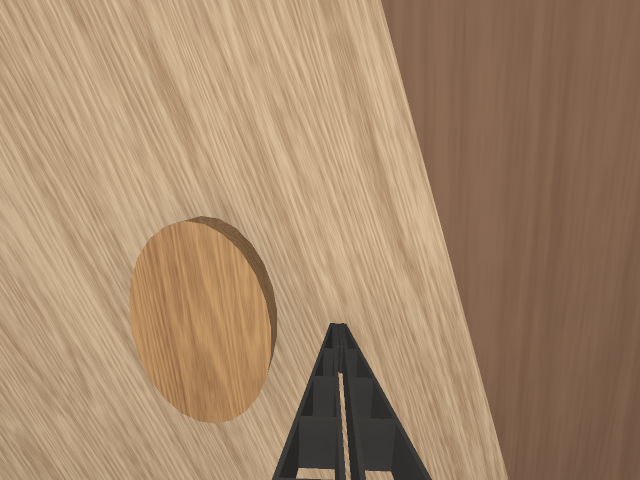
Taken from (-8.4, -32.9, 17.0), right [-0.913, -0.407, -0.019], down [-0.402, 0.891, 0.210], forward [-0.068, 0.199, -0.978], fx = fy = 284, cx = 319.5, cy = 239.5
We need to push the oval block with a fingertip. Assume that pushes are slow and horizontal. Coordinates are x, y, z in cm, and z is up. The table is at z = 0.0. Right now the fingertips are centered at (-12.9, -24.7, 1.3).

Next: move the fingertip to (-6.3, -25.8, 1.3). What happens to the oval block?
It slides, and turns counterclockwise by about 20° (seen from above).

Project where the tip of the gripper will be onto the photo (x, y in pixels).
(243, 276)

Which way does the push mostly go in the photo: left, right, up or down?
left

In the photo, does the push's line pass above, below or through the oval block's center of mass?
Above it

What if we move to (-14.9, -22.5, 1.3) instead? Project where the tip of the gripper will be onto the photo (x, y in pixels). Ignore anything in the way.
(351, 375)

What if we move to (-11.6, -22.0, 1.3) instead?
(300, 362)

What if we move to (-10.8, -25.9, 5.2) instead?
(310, 341)

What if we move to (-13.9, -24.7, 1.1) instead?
(351, 339)

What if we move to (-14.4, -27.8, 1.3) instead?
(382, 301)

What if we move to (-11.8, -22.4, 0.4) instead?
(306, 350)
